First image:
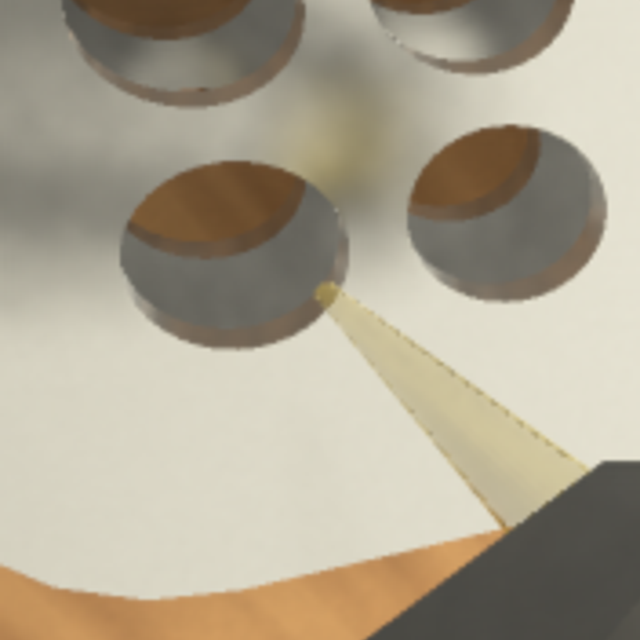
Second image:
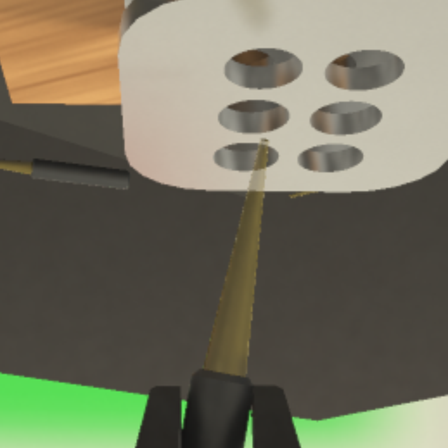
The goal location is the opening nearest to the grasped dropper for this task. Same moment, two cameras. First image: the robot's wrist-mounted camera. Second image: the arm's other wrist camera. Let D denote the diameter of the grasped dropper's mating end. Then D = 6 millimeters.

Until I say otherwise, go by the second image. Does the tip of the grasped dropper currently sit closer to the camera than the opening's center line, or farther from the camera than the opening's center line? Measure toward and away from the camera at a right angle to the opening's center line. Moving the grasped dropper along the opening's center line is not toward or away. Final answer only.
farther
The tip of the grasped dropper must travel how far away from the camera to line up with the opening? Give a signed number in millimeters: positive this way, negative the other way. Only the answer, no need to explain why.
-3.3
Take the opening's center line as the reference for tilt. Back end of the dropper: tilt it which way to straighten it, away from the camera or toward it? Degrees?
Toward the camera, 12°
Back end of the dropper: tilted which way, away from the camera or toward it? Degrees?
Away from the camera, 12°
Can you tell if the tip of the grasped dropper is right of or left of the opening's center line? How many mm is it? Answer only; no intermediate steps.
left, 0.1 mm
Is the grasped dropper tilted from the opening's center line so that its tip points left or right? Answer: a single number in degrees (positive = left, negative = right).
-11
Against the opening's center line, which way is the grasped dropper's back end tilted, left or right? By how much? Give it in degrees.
left, 11 degrees
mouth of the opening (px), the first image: (238, 256)
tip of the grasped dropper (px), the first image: (326, 292)
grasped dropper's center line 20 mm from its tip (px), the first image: (500, 456)
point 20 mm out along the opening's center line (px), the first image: (283, 371)
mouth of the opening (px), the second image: (263, 69)
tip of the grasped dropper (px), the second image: (264, 139)
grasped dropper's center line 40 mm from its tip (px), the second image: (216, 420)
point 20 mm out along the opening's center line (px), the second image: (267, 196)
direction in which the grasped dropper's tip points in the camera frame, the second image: [0.18, -0.97, 0.18]
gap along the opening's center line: 9.8 mm
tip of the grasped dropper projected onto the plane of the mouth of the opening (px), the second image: (262, 81)
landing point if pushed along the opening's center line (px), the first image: (302, 242)
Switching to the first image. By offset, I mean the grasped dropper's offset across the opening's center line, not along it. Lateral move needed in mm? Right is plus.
-3.3 mm
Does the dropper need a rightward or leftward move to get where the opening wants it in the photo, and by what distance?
Leftward, 3.3 mm
